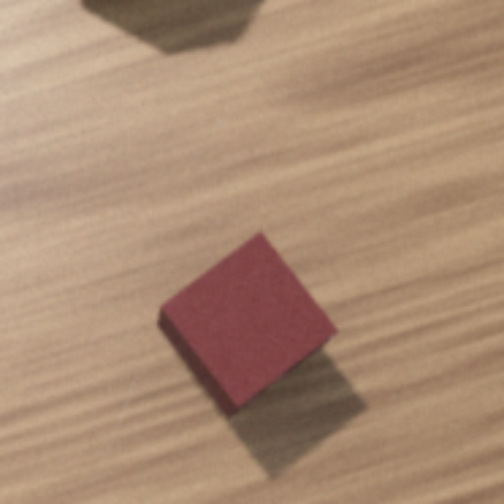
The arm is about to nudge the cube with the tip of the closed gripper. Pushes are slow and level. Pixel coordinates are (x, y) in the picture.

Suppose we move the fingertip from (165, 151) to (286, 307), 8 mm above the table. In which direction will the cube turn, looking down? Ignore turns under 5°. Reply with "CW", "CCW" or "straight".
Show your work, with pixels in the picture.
In the picture, it goes mostly down.
The center of mass is at (244, 327). Projected to the push's height, it's at (242, 331).
The push's line passes right of the center of mass.
Pushing down, right of the center of mass, turns it clockwise.
Answer: CW
